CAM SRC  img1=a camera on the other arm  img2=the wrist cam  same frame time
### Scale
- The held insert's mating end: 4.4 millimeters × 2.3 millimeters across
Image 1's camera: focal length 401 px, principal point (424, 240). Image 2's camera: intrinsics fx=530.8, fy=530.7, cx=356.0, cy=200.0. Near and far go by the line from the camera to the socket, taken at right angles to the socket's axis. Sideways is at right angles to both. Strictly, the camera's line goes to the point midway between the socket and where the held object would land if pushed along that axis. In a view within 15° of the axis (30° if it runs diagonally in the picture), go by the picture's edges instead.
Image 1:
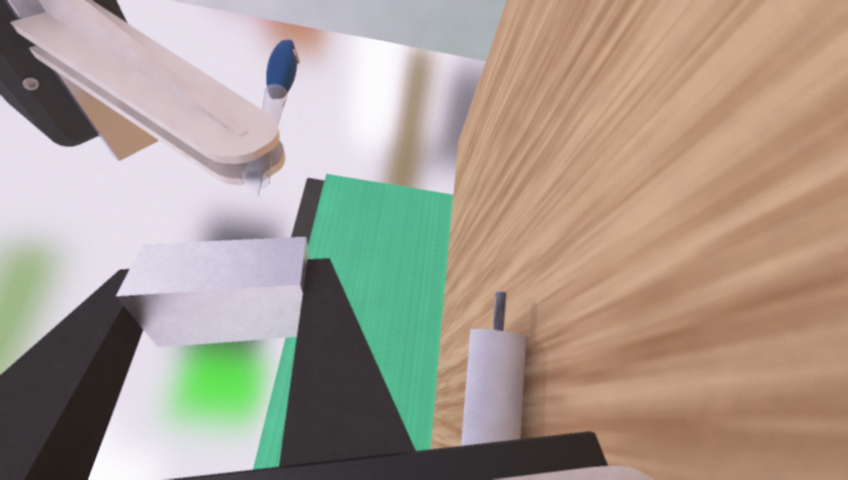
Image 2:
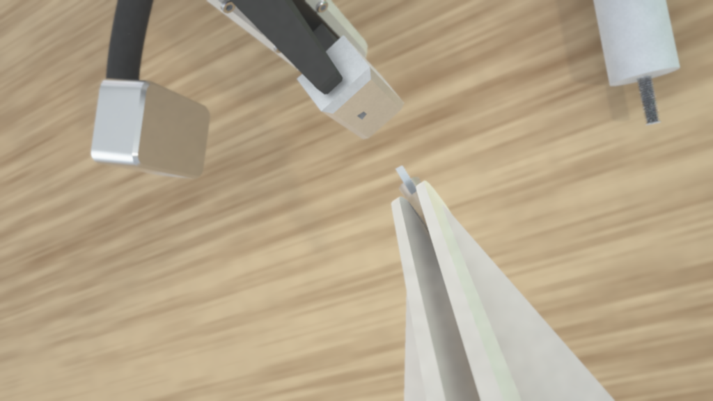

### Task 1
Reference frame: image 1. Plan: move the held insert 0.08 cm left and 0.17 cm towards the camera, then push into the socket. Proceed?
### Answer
Not yet. That move goes the wrong way. Swing the held insert's back end 7° away from the camera, pivoting on its leading end. Roll it 6° counterclockwise, as seen from its back end. Move the held insert 0.08 cm left and 0.17 cm away from the camera. Then push it straight in.
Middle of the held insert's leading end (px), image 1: (251, 194)
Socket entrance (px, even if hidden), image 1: (230, 255)
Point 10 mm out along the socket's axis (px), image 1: (239, 226)
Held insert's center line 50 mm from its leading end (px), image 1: (276, 92)
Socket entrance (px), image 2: (362, 115)
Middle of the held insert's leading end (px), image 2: (399, 168)
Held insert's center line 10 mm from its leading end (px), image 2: (416, 195)
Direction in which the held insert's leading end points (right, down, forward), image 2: [-0.47, -0.84, 0.29]
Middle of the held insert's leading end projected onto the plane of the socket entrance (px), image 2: (361, 119)
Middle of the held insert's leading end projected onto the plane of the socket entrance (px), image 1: (235, 251)

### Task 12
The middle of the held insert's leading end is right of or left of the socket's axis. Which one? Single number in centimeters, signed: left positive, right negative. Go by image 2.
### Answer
+0.10
